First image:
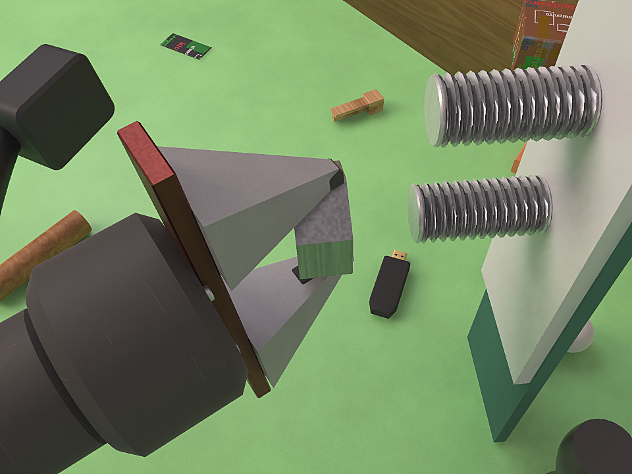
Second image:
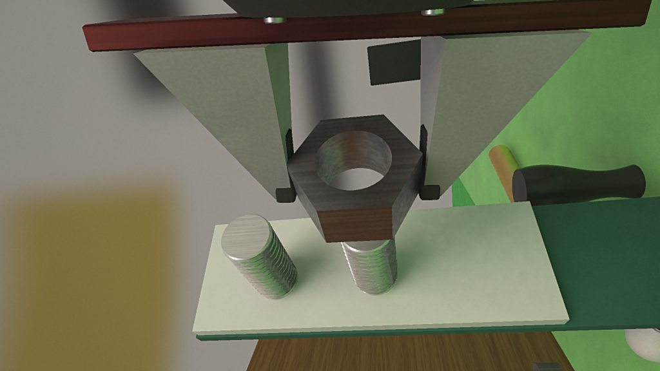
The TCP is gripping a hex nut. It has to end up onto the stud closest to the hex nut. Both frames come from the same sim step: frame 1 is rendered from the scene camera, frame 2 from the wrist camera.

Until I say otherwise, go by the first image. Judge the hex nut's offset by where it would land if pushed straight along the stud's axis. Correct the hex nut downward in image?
Yes

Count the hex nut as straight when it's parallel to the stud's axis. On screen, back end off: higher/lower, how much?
Lower, 2°

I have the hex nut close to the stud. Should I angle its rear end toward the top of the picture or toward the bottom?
Top

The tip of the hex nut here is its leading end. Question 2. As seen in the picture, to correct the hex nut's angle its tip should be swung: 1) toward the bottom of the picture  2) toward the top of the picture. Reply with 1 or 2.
1
